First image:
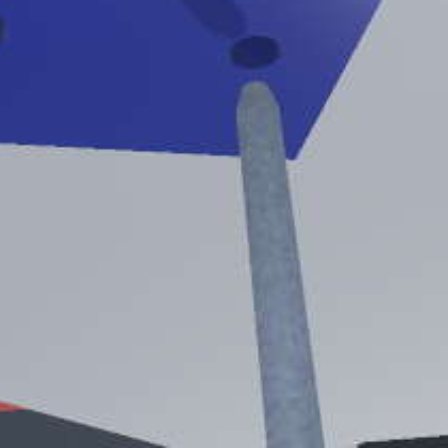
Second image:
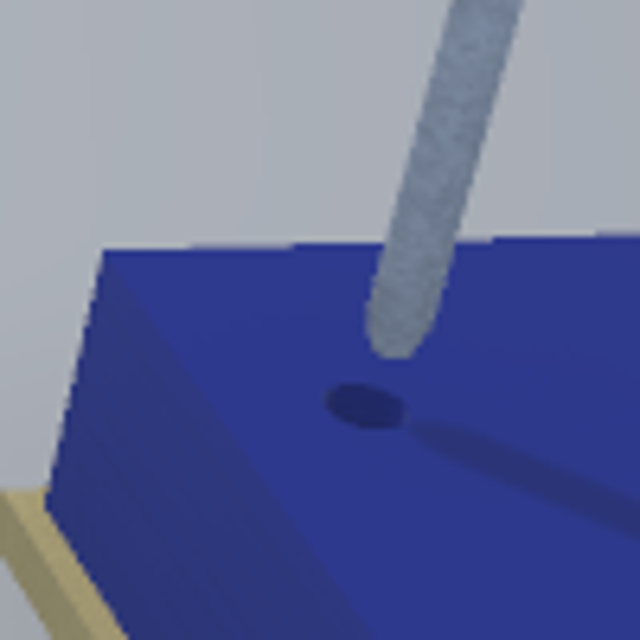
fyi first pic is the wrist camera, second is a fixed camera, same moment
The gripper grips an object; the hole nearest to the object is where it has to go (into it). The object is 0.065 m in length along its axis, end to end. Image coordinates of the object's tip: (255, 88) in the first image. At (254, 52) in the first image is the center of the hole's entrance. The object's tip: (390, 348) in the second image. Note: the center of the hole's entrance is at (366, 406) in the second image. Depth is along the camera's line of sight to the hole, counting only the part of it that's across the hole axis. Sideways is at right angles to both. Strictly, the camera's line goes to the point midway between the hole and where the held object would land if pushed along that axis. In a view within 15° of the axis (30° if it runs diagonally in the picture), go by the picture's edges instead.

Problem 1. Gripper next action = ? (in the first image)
It's lined up and straight, so slide it straight in.
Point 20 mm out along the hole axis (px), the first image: (274, 221)
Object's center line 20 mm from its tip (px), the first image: (275, 273)
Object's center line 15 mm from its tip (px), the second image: (441, 166)
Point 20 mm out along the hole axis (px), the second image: (431, 165)
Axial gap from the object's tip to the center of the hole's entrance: 5.1 mm
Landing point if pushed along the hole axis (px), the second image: (374, 408)
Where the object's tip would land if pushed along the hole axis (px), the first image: (250, 51)

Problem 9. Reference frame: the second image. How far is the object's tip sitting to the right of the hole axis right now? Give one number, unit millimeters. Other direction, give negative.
0.6
